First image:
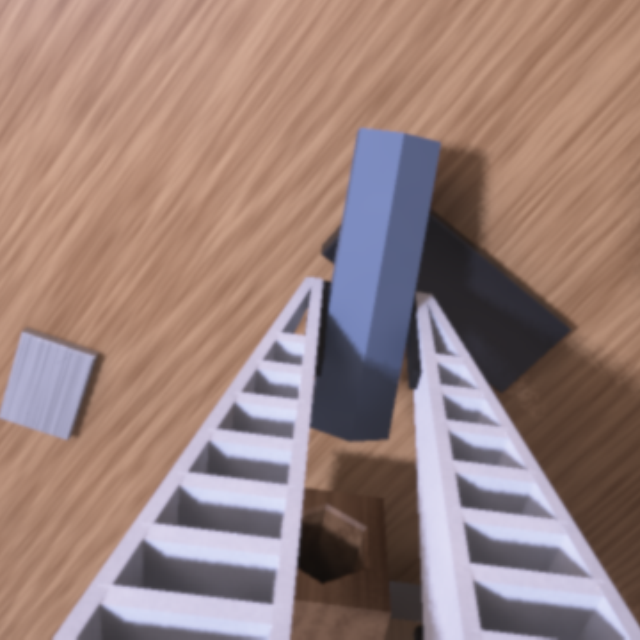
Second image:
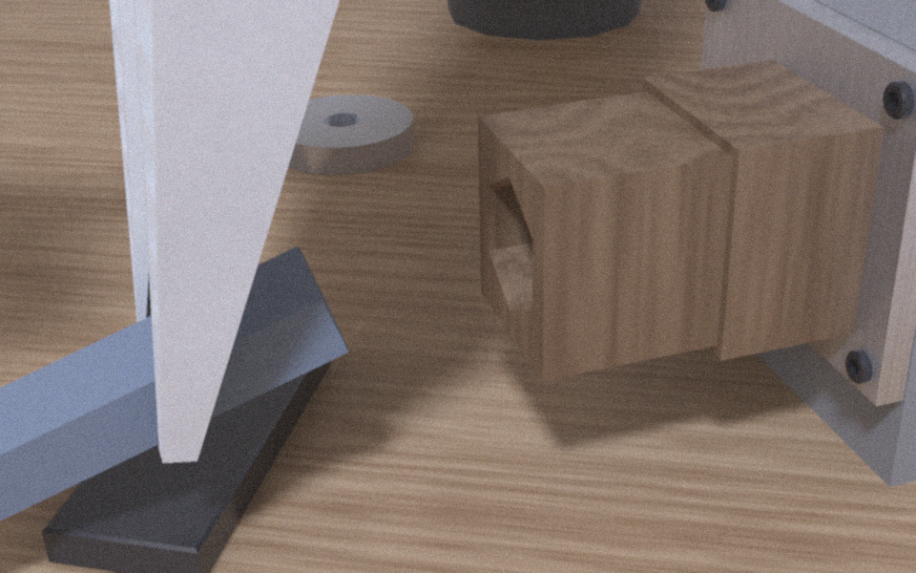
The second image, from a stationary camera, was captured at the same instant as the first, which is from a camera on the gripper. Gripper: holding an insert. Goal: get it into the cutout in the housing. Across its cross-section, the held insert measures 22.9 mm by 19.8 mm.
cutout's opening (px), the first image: (324, 541)
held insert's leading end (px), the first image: (347, 425)
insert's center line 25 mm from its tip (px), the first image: (364, 328)
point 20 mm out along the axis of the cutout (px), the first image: (336, 481)
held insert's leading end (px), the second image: (323, 298)
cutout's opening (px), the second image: (509, 245)
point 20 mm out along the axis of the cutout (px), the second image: (401, 264)
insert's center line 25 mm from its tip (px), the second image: (191, 362)
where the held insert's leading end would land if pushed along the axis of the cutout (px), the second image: (508, 265)
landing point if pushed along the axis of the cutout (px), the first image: (327, 528)
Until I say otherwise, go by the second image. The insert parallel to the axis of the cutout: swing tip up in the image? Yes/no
no
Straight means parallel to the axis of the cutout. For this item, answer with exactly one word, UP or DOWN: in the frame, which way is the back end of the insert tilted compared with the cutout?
DOWN
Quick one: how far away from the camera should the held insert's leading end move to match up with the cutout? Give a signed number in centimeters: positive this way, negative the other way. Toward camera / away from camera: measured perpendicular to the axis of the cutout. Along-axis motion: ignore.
-0.25
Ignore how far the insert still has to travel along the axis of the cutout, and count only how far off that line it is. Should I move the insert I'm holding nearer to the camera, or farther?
I should move it nearer.
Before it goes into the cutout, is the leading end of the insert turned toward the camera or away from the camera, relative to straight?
toward
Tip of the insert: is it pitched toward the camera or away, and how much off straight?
Toward, 10.3°
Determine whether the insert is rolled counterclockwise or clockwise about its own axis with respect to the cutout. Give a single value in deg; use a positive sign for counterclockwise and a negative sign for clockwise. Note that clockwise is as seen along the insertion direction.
0.0
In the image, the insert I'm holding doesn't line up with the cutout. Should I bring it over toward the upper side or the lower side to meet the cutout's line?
upper
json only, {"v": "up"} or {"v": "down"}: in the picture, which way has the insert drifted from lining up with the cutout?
{"v": "down"}
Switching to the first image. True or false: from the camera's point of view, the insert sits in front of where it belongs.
False
